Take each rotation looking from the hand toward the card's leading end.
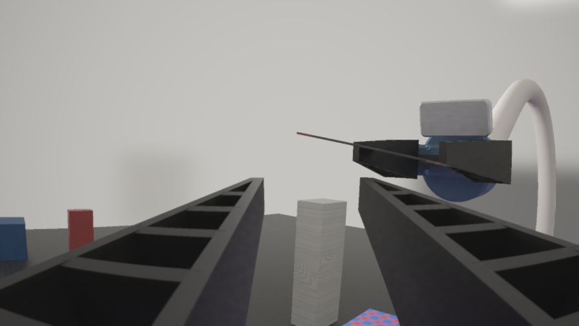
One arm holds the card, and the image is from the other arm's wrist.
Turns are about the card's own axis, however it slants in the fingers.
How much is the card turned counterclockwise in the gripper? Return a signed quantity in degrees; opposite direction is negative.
10

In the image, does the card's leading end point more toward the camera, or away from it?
Toward
